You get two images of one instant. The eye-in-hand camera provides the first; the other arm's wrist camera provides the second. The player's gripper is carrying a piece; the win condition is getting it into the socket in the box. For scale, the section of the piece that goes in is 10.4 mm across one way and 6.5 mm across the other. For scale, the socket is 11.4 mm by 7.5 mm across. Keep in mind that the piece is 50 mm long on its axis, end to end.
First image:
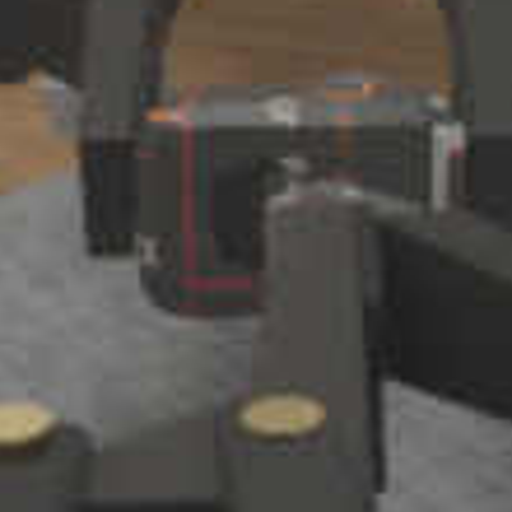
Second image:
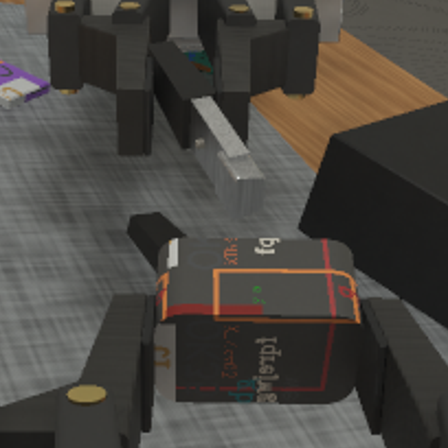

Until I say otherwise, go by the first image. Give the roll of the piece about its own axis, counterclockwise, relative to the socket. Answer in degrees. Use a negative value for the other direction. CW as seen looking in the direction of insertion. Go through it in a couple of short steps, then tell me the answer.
Across its leading end, its midline runs from [296, 185] to [299, 295]
Matched to the socket, that would run from [296, 185] to [298, 295]
So it's rolled about 1° counterclockwise
Final answer: 1

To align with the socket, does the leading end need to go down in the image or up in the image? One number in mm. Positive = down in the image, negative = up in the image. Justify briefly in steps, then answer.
Leading end at [297, 241], socket at [248, 216]
Gap along the axis ≈ 20.4 mm
Pushed straight in, it lands at [301, 205]
Its miss has a component of 10.8 px up in the image
Scale that way ≈ 10.2 px/mm
Offset = 10.8 / 10.2 = 1.1 mm
Final answer: 1.1

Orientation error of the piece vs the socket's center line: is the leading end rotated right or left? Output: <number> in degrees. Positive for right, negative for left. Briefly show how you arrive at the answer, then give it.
Leading end at [297, 241]
30 mm back along its center line: [439, 301]
If it were straight, that would be at [290, 310]
The difference has a component of 150.1 px right
At about 13.62 px/mm, that's 150.1 / 13.62 = 11.0 mm
Its tail end leans asin(11.0 / 30) = 22° that way, so its leading end points left
Final answer: -22

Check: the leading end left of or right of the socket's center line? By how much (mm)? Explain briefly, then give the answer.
Leading end at [297, 241], socket at [248, 216]
Gap along the axis ≈ 20.4 mm
Pushed straight in, it lands at [301, 205]
Its miss has a component of 53.3 px right
Scale that way ≈ 10.32 px/mm
Offset = 53.3 / 10.32 = 5.2 mm
Final answer: Right, 5.2 mm
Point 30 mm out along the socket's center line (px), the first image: [233, 273]
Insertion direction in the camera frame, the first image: [0.00, -0.15, 0.99]
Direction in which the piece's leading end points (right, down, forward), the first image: [-0.37, -0.13, 0.92]
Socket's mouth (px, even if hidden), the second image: [282, 277]
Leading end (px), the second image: [249, 197]
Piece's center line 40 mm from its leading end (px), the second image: [175, 84]
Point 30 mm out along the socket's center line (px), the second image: [274, 170]
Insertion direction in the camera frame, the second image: [0.00, 0.70, -0.71]
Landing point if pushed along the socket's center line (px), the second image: [253, 273]
